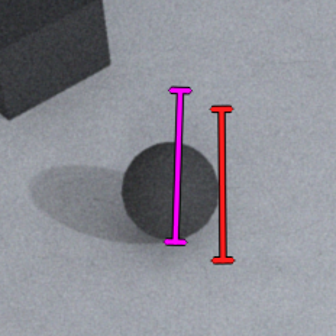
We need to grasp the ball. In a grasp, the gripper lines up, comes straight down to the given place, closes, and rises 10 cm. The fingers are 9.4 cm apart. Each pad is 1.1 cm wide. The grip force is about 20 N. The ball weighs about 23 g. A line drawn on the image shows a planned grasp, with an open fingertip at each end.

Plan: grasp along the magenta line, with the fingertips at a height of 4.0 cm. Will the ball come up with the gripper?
No.
